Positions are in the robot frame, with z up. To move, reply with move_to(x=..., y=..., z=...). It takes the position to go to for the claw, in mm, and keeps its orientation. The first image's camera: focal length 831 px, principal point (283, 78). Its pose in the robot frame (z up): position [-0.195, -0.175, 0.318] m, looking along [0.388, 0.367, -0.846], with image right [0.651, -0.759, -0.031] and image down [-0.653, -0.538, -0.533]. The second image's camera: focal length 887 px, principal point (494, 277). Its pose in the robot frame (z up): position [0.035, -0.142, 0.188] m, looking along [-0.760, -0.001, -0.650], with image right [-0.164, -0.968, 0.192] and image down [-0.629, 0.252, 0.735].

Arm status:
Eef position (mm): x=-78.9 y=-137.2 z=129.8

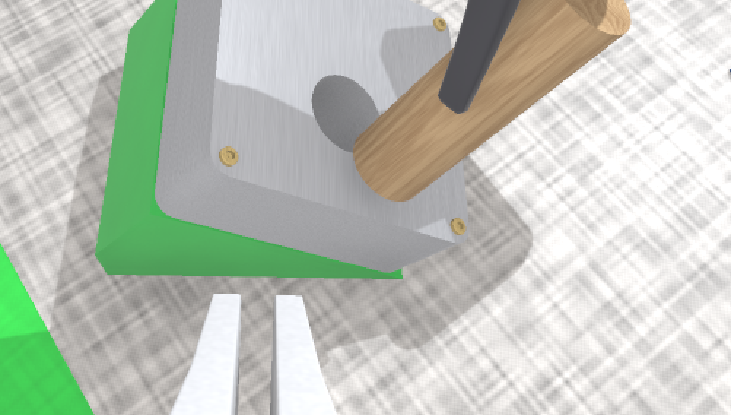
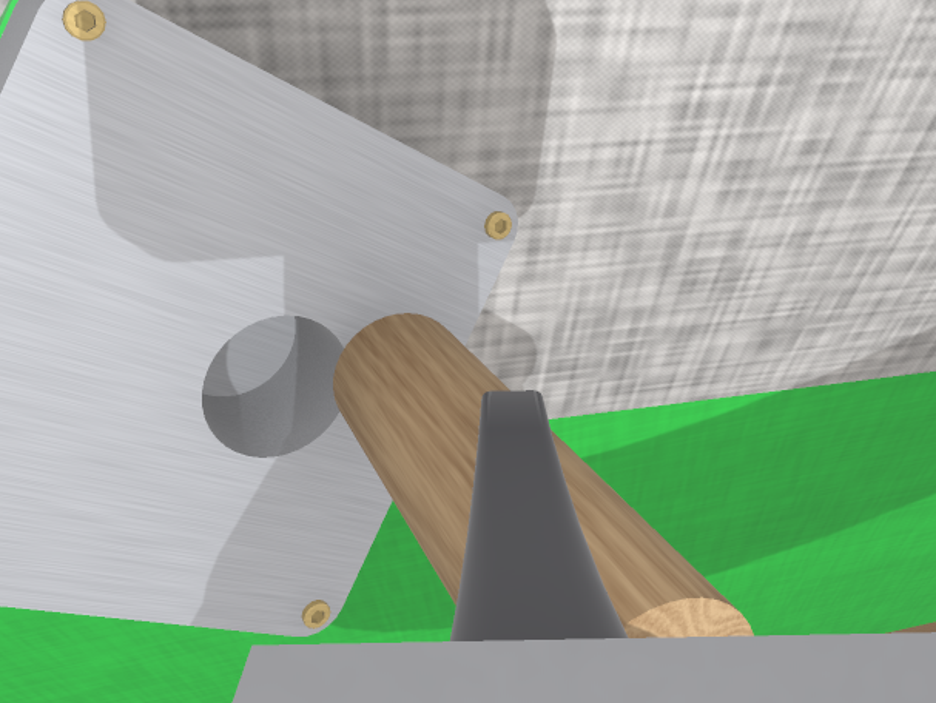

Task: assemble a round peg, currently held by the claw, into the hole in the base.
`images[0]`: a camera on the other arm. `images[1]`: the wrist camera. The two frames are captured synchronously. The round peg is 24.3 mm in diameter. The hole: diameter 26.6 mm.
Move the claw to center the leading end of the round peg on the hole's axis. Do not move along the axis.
move_to(x=-70.4, y=-119.8, z=135.4)

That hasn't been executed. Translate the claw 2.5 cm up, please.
move_to(x=-78.9, y=-137.2, z=154.8)
